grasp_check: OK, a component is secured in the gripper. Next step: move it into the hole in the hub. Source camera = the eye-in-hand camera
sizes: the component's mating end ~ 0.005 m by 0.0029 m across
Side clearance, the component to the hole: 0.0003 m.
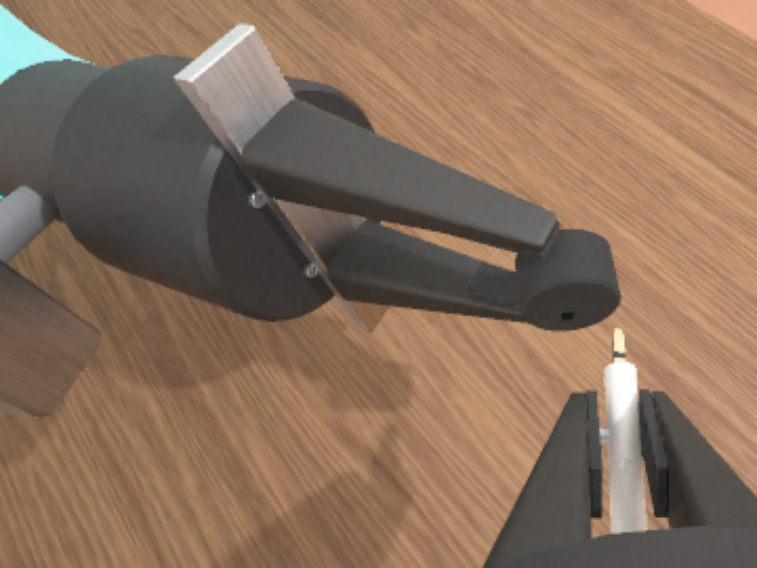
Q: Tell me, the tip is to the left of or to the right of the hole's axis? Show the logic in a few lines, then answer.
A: Tip at [617, 330], hole at [568, 317]
Gap along the axis ≈ 9.4 mm
Pushed straight in, it lands at [611, 298]
Its miss has a component of 45.7 px right
Scale that way ≈ 3.76 px/mm
Offset = 45.7 / 3.76 = 12.2 mm
Answer: Right

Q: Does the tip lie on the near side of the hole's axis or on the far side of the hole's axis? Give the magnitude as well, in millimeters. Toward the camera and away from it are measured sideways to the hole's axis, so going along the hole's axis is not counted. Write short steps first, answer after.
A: Tip at [617, 330], hole at [568, 317]
Gap along the axis ≈ 9.4 mm
Pushed straight in, it lands at [611, 298]
Its miss has a component of 10.4 px to the near side
Scale that way ≈ 1.83 px/mm
Offset = 10.4 / 1.83 = 5.7 mm
Answer: 5.7 mm to the near side

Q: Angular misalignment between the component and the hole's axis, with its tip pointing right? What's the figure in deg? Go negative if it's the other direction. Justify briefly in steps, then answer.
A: Tip at [617, 330]
30 mm back along its center line: [624, 449]
If it were straight, that would be at [642, 448]
The difference has a component of 17.7 px left
At about 4.44 px/mm, that's 17.7 / 4.44 = 4.0 mm
Its rear end leans asin(4.0 / 30) = 8° that way, so its tip points right
Answer: 8
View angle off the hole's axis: 62 deg
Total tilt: 8 deg
